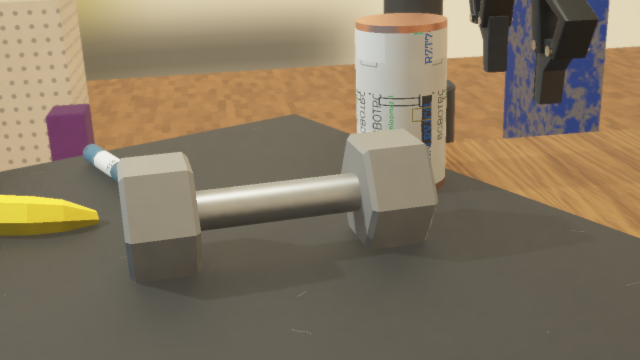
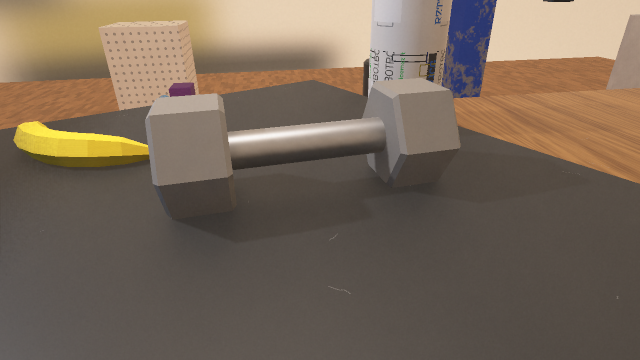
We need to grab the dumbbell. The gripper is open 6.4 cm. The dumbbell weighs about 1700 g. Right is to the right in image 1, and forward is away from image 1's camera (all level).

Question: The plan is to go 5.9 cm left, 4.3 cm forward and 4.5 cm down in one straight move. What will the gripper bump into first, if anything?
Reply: Nothing
